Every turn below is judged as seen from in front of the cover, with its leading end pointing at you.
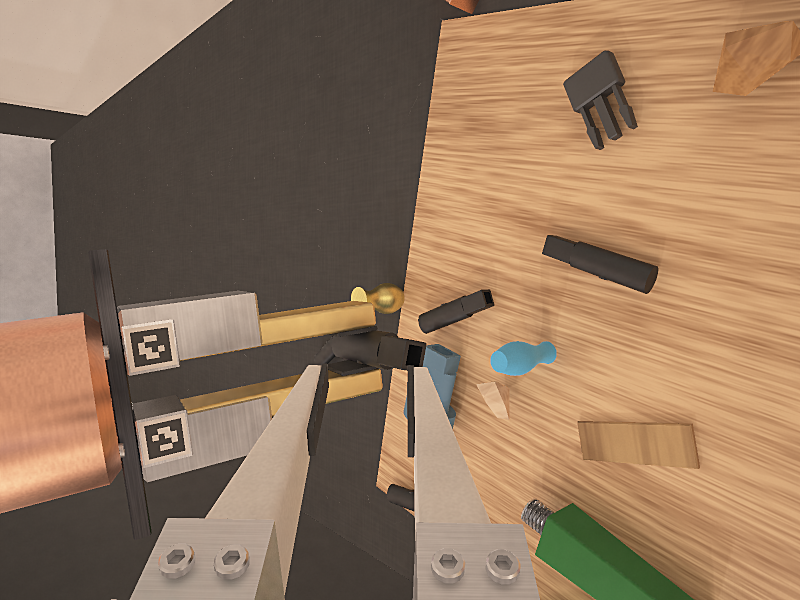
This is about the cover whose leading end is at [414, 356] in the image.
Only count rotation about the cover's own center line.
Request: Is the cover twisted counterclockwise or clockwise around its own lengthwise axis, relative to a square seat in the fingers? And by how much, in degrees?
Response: clockwise, 20°
